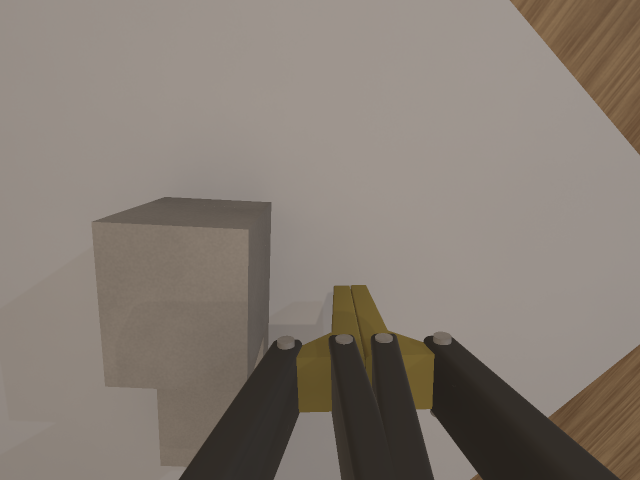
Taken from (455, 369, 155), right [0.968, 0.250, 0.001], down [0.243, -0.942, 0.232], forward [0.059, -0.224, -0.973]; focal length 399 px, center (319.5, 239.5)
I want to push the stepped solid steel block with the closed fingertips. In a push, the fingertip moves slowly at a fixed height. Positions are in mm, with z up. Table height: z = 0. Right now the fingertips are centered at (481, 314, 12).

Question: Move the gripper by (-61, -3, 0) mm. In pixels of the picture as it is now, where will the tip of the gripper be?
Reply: (190, 274)

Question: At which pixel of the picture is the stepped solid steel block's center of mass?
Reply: (205, 316)

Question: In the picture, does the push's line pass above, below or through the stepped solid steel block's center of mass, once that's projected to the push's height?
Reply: Above it

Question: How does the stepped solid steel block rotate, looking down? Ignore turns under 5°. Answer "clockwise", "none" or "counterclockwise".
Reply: counterclockwise

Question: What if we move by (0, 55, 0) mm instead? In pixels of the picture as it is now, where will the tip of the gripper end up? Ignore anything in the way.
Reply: (392, 163)

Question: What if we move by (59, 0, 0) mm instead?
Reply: (494, 339)

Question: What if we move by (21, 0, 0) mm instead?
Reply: (402, 317)

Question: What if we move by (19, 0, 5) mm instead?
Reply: (401, 322)

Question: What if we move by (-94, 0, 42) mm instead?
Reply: (22, 283)
